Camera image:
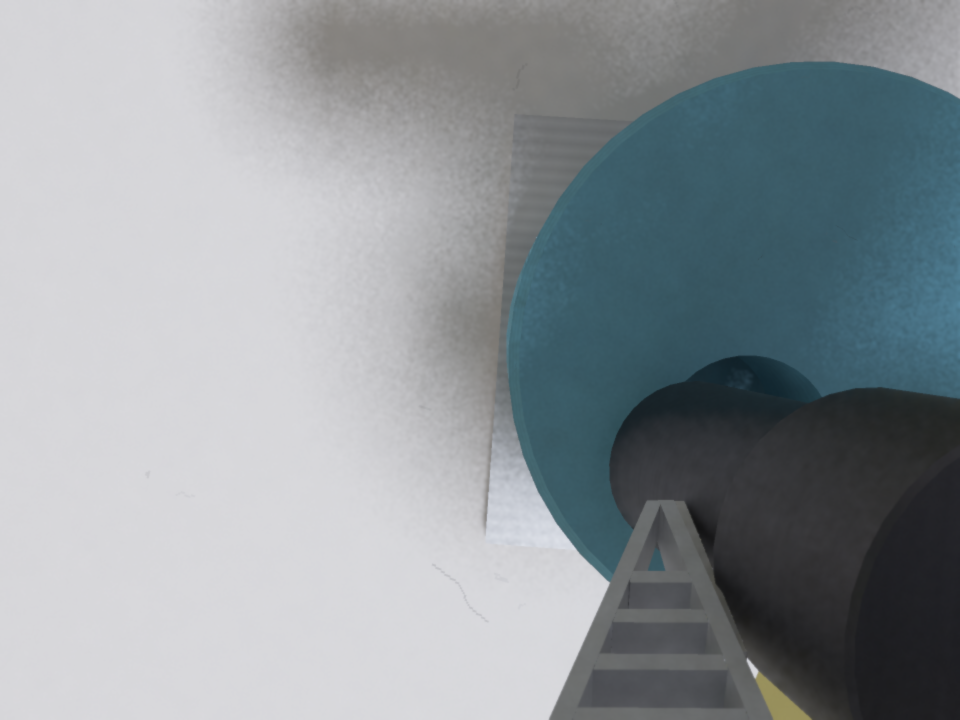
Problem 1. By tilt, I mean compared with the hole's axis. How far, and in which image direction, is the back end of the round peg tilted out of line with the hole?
11° to the right
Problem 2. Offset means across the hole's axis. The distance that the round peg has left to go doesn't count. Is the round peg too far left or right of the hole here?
left
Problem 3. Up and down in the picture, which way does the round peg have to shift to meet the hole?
Up
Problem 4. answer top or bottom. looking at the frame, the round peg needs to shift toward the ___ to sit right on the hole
top
